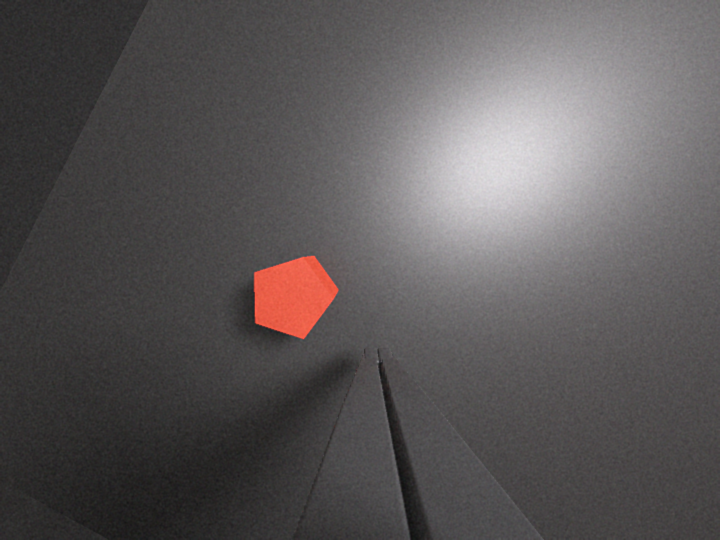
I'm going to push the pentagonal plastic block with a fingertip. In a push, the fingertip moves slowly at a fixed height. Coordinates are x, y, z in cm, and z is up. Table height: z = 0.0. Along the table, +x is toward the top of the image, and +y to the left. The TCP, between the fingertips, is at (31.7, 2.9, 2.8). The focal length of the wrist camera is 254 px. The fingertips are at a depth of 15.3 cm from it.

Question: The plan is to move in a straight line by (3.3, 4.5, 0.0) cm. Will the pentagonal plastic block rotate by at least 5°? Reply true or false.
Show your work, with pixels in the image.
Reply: The push goes from (377, 357) to (302, 303).
In the image, it goes mostly left.
The center of mass is at (297, 293). Projected to the push's height, it's at (292, 296).
The push's line passes through the center of mass.
Pushing left, through the center of mass, slides it with almost no turn.
Answer: false
